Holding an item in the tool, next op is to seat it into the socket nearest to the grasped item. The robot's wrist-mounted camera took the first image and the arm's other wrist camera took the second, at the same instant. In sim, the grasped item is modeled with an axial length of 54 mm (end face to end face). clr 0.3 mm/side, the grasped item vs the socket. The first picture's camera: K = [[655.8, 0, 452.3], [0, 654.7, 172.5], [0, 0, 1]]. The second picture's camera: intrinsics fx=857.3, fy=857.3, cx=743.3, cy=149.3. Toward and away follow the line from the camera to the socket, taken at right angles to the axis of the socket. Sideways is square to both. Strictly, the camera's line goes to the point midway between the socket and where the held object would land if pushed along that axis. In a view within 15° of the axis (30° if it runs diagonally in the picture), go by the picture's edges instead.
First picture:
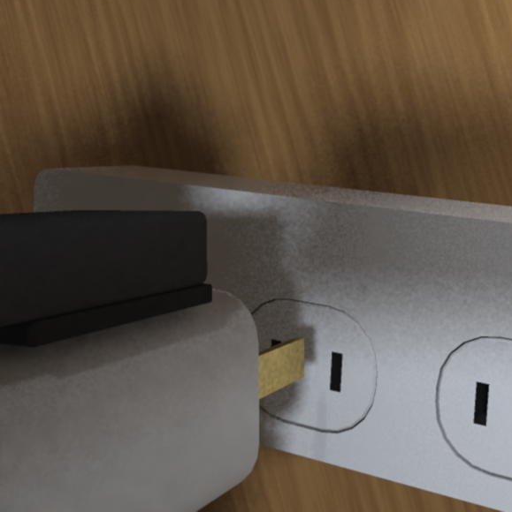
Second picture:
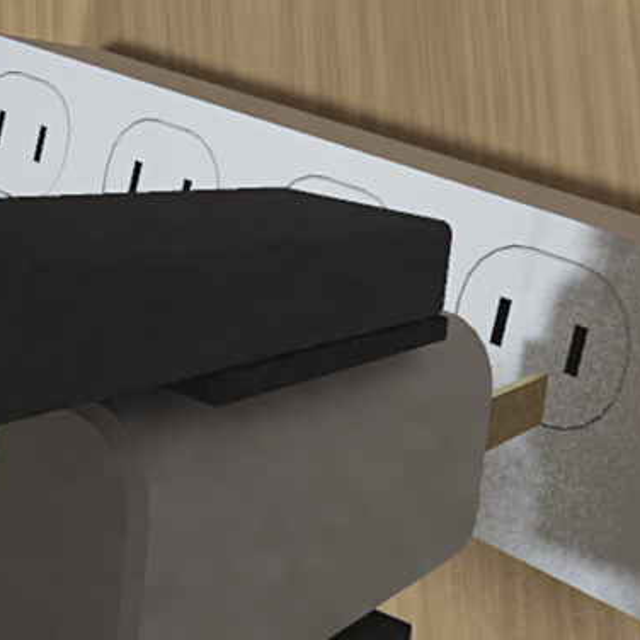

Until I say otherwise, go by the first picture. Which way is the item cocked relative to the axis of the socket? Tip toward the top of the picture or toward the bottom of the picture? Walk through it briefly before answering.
Tip at [269, 353]
30 mm back along its center line: [119, 413]
If it were straight, that would be at [121, 425]
The difference has a component of 11.3 px toward the top of the picture
At about 8.11 px/mm, that's 11.3 / 8.11 = 1.4 mm
Its back end leans asin(1.4 / 30) = 3° that way, so its tip points toward the bottom of the picture
=> Down

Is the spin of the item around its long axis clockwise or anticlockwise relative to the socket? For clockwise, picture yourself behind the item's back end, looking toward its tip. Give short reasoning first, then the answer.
Across its tip, its midline runs from [268, 334] to [269, 371]
Matched to the socket, that would run from [270, 334] to [267, 371]
So it's rolled about 6° anticlockwise
=> Anticlockwise

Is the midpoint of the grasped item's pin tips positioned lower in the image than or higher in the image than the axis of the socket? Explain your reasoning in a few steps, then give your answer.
Tip at [269, 353], socket at [305, 365]
Gap along the axis ≈ 8.7 mm
Pushed straight in, it lands at [298, 338]
Its miss has a component of 26.7 px toward the top of the picture
Scale that way ≈ 5.63 px/mm
Offset = 26.7 / 5.63 = 4.7 mm
=> Higher

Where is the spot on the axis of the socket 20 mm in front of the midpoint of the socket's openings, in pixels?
[230, 407]

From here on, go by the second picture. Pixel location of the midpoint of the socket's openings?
[537, 336]

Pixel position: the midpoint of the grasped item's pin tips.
[500, 384]

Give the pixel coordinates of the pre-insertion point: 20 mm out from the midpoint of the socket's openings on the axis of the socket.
[437, 361]

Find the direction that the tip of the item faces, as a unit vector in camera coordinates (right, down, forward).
[0.36, 0.01, 0.93]

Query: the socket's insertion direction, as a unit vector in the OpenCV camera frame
[0.35, 0.06, 0.93]

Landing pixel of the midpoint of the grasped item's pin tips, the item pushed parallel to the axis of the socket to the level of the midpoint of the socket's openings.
[539, 372]

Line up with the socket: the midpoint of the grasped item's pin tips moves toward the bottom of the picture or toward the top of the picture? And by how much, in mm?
Up, 4.8 mm

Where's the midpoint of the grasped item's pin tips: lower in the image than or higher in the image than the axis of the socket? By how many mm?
Lower, 4.8 mm
